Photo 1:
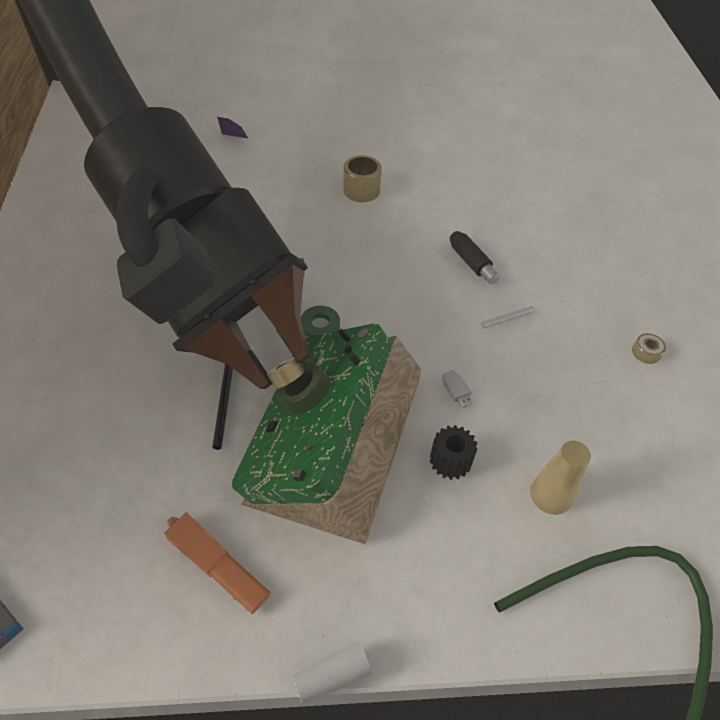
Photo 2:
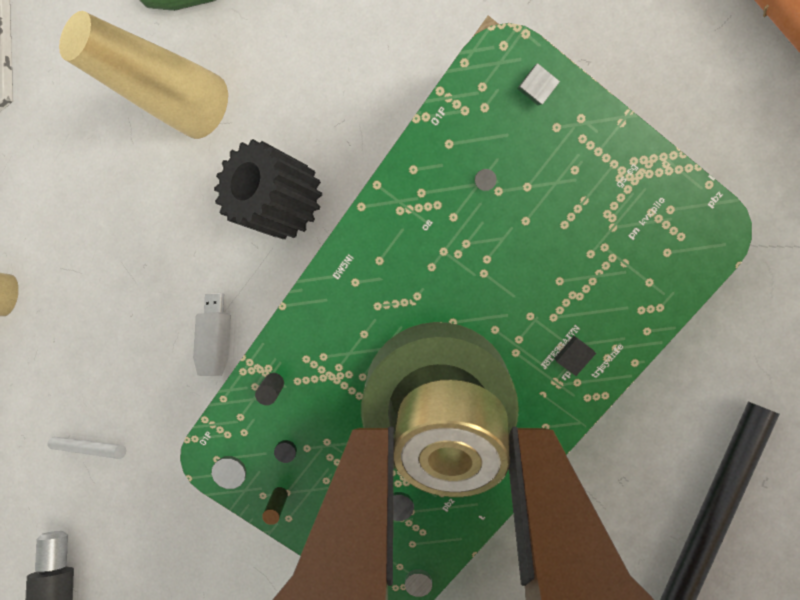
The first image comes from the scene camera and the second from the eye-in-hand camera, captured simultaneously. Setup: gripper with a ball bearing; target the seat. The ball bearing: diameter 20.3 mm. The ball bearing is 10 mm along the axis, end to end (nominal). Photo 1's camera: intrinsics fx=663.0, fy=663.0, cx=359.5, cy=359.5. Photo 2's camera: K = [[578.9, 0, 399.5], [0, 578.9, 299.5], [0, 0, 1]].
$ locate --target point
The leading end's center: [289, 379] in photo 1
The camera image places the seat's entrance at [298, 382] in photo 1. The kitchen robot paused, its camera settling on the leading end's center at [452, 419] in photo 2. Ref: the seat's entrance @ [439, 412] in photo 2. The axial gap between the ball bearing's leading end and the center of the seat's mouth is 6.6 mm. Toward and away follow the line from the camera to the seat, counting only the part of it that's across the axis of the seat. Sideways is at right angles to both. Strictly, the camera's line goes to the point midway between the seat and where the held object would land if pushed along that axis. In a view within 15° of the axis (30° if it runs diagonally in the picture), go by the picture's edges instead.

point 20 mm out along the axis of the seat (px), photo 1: [279, 361]
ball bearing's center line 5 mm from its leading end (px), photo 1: [285, 372]
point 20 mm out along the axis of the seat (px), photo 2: [444, 465]
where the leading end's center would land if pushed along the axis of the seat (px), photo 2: [450, 404]
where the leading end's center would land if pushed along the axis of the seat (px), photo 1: [296, 386]
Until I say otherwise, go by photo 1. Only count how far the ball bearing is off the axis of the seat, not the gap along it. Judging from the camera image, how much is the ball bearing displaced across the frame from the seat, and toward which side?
2.5 mm toward the left
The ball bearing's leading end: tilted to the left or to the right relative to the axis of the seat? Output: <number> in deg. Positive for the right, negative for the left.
-11
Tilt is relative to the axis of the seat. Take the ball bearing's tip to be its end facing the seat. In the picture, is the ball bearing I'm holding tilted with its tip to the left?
Yes
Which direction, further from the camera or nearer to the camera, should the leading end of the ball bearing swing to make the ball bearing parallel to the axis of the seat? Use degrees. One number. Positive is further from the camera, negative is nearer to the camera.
20
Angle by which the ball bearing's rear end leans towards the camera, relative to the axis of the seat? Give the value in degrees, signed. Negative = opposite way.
-20
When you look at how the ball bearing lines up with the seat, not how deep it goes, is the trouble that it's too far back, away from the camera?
No
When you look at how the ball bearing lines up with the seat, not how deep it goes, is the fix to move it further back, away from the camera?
Yes
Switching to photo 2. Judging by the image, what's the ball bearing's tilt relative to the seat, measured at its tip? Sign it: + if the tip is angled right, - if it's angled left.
8°
